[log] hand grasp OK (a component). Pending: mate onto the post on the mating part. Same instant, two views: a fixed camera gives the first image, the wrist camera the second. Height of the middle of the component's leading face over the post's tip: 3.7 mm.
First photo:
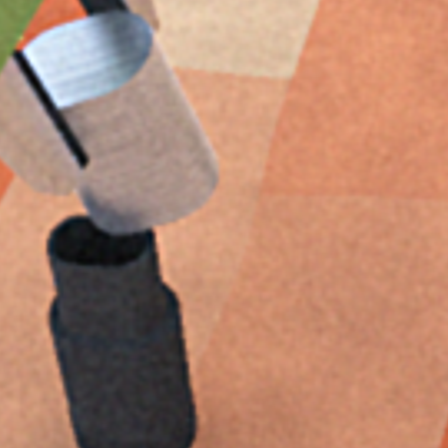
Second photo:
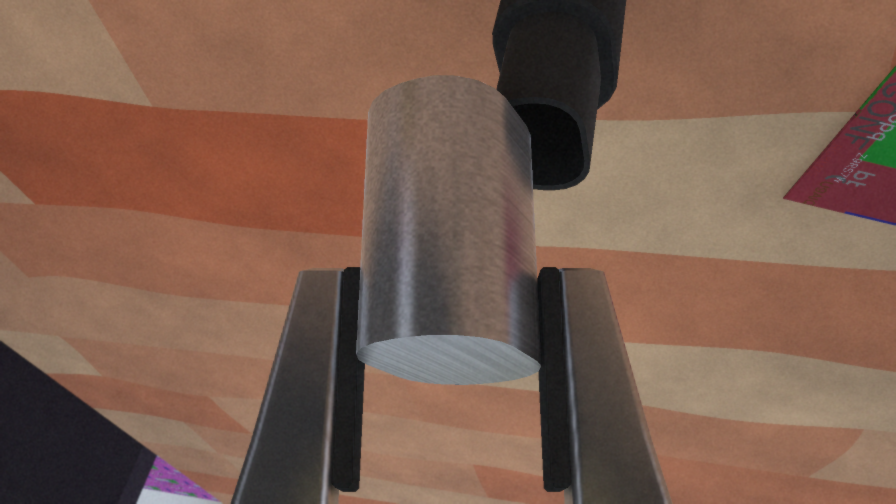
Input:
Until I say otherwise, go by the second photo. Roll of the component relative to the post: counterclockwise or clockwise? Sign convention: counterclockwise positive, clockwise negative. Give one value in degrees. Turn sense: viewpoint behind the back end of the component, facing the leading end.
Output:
11
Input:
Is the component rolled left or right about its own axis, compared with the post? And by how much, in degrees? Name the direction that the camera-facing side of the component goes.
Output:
11 deg left
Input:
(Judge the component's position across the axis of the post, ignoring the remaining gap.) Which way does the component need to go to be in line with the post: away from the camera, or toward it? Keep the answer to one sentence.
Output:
It needs to go away from the camera.
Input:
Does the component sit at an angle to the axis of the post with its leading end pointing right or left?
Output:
left
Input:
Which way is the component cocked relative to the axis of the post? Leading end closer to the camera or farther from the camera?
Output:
closer
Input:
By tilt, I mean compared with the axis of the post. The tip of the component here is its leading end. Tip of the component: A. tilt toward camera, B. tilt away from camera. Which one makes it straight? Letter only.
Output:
B
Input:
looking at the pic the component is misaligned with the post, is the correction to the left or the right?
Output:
to the right
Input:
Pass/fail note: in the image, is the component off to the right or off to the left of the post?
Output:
Off to the left
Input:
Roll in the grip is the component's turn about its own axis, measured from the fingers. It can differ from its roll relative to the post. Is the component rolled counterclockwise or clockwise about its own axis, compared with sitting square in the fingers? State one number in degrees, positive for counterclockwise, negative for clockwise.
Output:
27
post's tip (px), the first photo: (100, 241)
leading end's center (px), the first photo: (153, 187)
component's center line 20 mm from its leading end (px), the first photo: (113, 117)
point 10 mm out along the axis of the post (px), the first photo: (93, 202)
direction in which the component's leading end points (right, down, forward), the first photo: [0.33, 0.58, 0.75]
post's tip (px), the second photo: (540, 147)
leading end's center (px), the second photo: (451, 127)
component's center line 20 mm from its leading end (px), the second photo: (451, 255)
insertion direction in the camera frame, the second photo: [0.20, -0.82, 0.54]
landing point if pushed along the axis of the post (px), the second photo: (456, 109)
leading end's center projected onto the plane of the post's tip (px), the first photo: (155, 201)
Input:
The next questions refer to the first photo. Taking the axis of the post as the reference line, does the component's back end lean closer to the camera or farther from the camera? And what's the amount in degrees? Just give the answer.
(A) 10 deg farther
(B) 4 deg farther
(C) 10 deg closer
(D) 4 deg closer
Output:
D
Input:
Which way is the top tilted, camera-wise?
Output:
Toward the camera.
